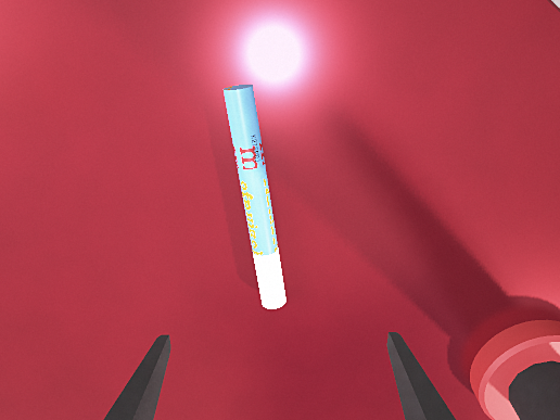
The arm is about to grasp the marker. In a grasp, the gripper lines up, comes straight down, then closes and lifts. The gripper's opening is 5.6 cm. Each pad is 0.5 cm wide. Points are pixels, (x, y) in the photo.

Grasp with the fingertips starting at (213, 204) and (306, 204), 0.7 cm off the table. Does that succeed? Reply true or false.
true
